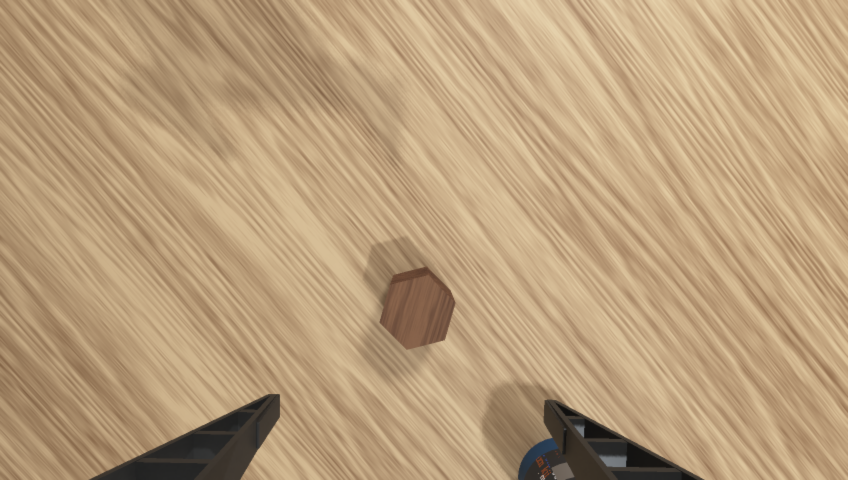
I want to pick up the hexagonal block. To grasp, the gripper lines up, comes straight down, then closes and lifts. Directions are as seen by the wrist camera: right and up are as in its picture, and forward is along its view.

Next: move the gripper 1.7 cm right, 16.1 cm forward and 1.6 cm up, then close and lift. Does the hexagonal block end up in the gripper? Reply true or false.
true

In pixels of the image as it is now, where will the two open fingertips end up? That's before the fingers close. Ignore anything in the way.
(379, 297) and (508, 300)

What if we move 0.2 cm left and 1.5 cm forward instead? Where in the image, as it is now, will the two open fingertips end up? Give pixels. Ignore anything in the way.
(286, 391) and (526, 396)

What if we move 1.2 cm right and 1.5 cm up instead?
(316, 361) and (580, 367)

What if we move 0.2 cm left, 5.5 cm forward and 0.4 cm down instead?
(314, 370) and (509, 374)

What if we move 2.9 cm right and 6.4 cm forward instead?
(383, 356) and (569, 360)

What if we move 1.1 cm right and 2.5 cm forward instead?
(327, 382) and (554, 387)
